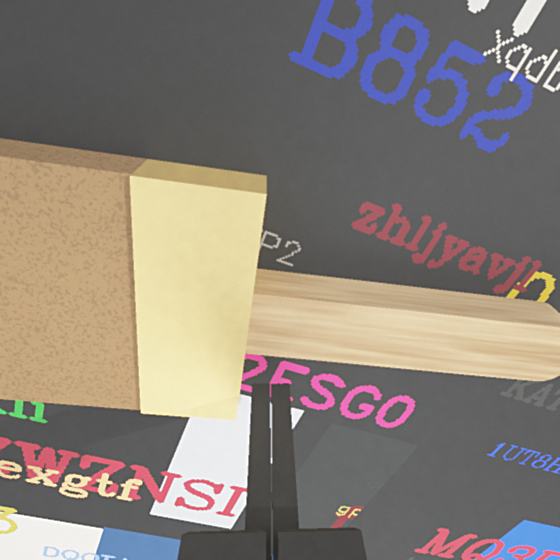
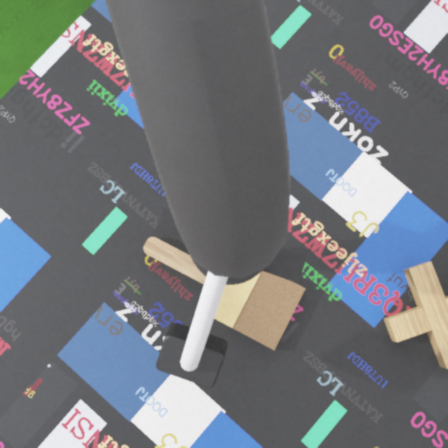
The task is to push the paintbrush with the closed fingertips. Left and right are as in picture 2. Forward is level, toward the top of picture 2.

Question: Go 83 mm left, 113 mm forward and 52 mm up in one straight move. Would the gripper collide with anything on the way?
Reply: No.
